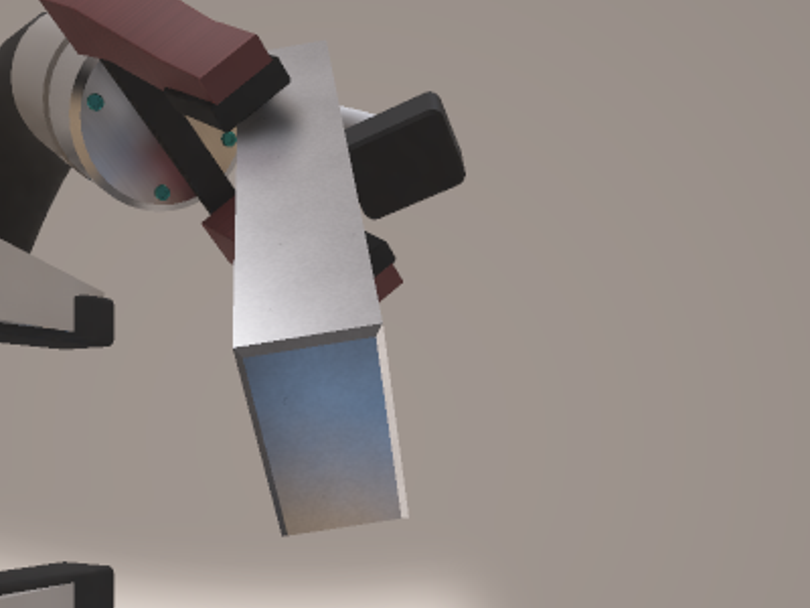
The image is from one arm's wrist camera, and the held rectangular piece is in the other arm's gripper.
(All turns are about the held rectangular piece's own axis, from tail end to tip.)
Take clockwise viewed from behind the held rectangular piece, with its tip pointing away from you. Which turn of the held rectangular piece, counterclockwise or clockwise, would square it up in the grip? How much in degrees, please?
clockwise, 21°
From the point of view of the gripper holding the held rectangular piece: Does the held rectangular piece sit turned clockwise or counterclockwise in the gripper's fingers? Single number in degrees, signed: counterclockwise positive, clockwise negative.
21
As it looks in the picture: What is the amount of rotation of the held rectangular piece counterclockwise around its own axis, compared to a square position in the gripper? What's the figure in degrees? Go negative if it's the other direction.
-21
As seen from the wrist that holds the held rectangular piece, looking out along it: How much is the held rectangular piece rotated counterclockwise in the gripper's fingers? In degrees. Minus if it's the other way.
21
